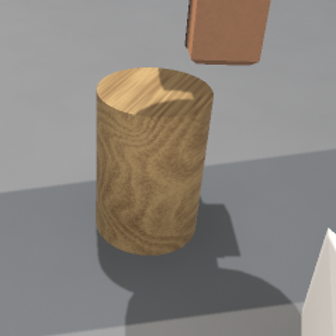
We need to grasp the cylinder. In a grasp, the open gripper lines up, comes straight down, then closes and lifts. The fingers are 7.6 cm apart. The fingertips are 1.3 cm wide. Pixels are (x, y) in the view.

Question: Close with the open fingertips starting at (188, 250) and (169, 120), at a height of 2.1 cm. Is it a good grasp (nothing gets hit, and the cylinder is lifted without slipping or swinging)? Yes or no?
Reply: Yes
